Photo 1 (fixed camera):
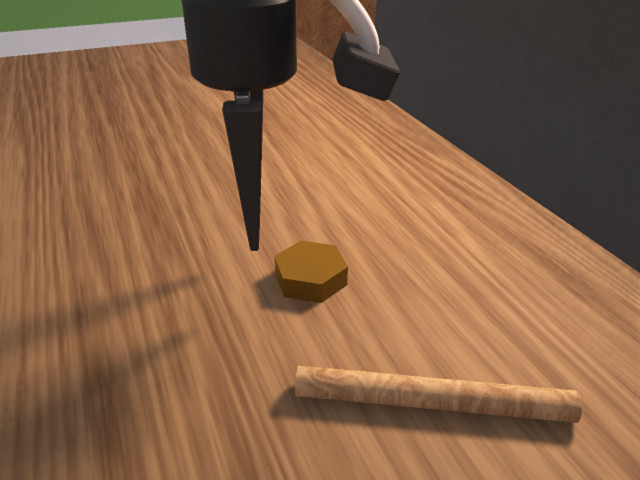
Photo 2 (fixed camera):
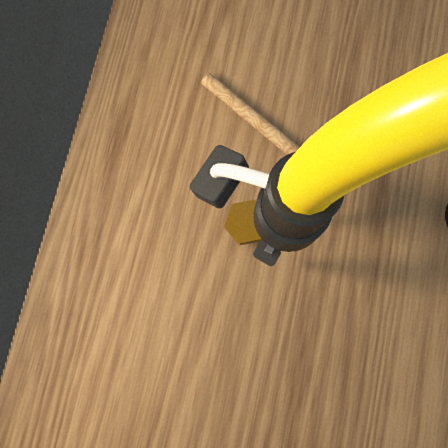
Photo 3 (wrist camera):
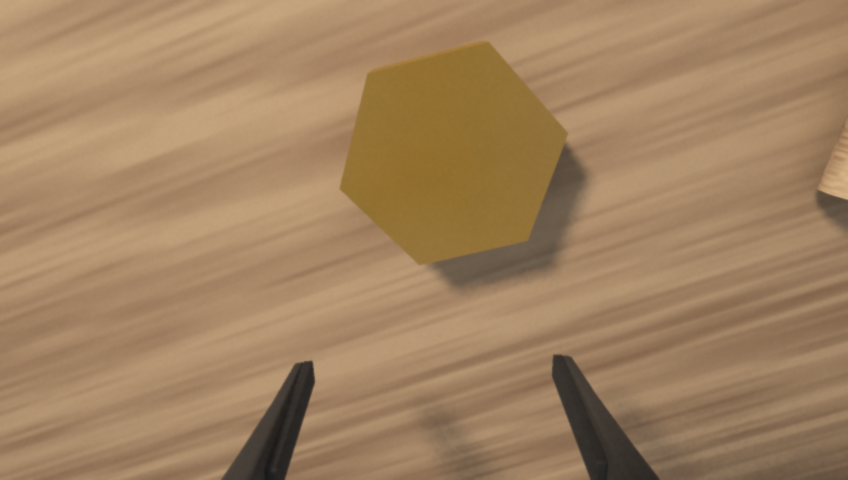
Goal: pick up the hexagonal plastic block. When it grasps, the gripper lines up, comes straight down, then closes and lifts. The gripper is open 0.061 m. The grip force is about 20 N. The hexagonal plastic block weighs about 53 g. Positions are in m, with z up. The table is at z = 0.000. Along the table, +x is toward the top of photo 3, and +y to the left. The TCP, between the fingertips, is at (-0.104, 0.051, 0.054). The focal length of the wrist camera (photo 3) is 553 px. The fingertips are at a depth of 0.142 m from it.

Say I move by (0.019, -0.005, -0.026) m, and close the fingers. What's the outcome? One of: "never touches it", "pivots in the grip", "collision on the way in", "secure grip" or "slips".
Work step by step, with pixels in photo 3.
Open fingertips: (343, 263) and (554, 258)
Their height above the table: 0.027 m
Way in: clear.
Between the pads: nothing. They close 0.007 m short of it.
Answer: never touches it

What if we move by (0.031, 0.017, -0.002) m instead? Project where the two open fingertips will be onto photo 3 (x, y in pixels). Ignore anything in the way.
(235, 256) and (489, 249)

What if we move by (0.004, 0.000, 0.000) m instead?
(313, 357) and (553, 351)

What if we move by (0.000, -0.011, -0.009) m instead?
(361, 351) and (585, 345)

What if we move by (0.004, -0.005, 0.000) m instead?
(334, 357) and (574, 351)

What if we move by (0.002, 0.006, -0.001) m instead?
(289, 362) and (526, 356)

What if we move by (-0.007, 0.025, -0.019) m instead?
(242, 352) and (449, 347)
